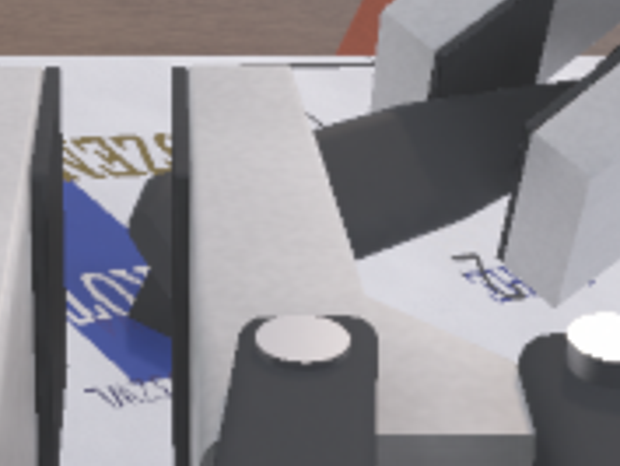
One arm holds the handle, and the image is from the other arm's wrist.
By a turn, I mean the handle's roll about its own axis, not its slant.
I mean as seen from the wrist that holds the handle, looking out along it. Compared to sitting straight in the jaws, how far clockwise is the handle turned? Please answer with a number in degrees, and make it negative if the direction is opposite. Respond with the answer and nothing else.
-16

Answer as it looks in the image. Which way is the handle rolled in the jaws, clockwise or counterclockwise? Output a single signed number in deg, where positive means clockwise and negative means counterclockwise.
16

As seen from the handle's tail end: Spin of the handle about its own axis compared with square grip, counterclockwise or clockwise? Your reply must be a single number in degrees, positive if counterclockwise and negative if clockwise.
16
